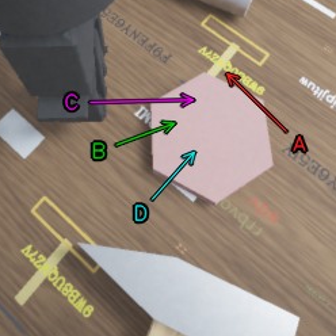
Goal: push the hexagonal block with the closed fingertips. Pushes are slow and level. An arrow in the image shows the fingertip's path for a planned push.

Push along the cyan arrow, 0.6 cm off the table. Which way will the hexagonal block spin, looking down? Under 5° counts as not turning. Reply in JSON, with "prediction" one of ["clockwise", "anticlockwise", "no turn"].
{"prediction": "no turn"}
